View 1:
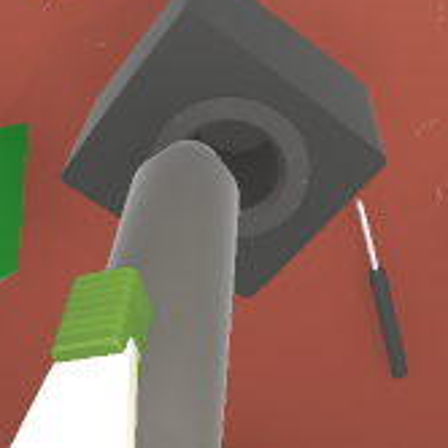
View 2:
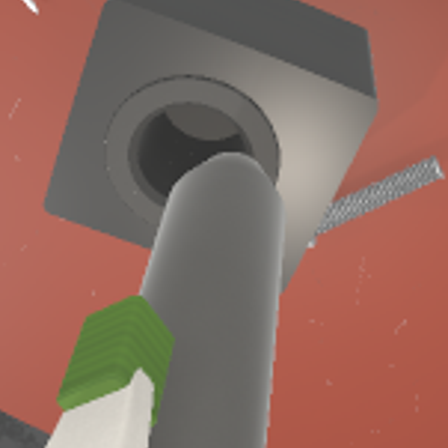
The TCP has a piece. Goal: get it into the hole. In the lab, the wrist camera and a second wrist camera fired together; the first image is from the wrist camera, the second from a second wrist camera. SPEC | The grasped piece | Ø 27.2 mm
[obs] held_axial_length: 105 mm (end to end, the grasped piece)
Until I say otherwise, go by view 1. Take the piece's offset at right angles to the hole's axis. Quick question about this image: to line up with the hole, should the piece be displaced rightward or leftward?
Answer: It should be displaced rightward.
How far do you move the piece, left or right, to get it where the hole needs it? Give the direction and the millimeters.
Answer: 10.7 mm right
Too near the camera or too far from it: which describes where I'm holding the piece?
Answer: Too near the camera.
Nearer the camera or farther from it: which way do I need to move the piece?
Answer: Farther from it.
